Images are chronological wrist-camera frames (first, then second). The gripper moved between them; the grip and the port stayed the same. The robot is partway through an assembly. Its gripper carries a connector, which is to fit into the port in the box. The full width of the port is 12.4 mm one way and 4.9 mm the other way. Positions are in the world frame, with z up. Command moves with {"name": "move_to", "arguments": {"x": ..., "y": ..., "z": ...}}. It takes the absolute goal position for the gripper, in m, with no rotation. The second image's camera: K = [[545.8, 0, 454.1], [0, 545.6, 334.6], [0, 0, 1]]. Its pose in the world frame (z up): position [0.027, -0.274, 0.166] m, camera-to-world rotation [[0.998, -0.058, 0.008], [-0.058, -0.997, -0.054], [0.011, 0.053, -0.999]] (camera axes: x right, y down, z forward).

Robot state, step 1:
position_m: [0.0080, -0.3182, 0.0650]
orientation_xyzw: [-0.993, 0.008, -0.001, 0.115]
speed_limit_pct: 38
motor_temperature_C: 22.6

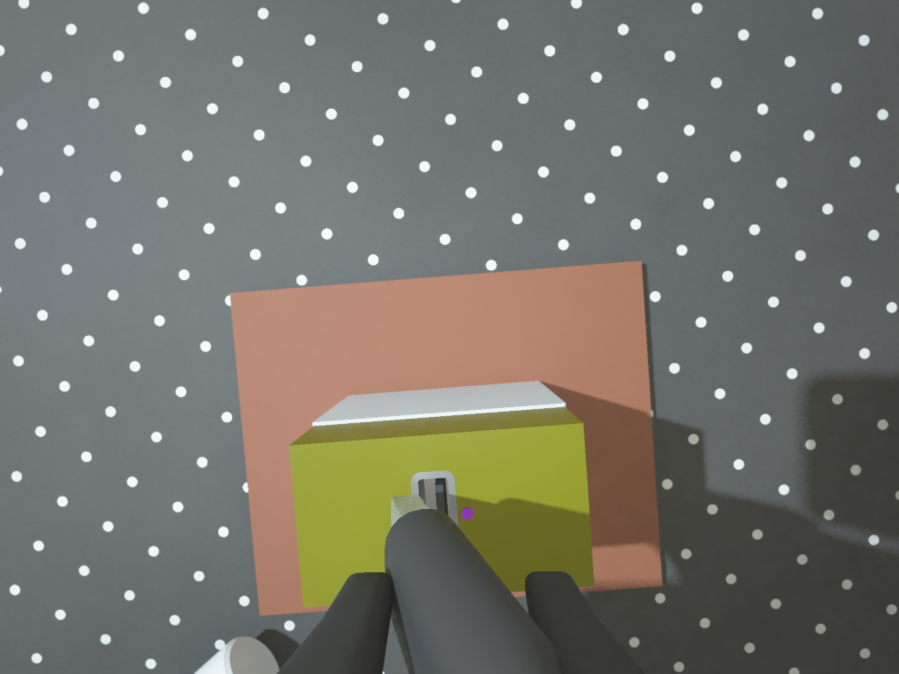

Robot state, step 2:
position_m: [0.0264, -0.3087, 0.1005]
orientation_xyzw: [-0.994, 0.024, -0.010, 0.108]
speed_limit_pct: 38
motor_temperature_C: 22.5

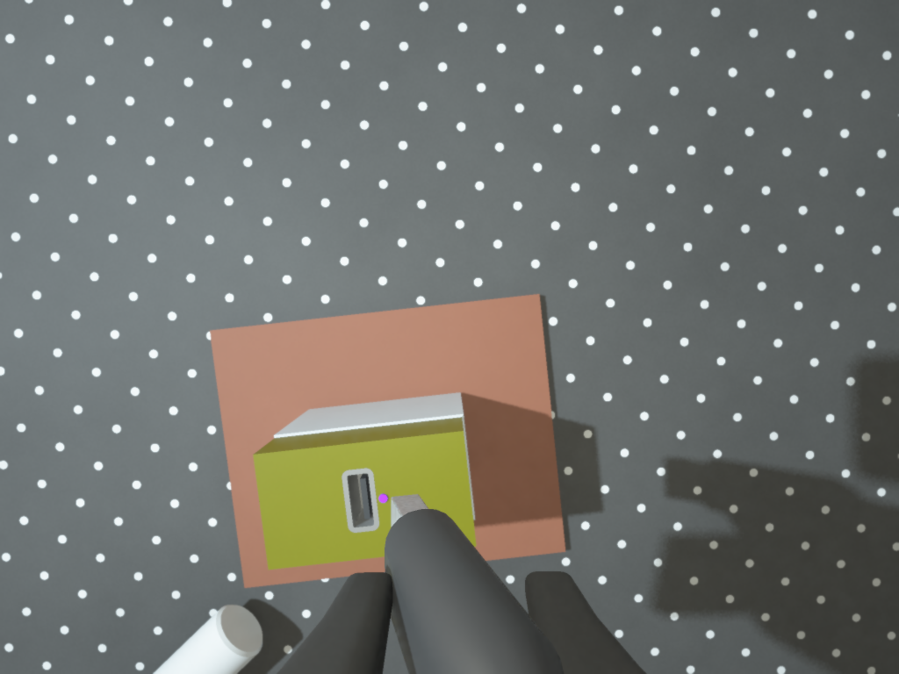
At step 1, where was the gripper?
[0.0080, -0.3182, 0.0650]

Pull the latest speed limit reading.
38%
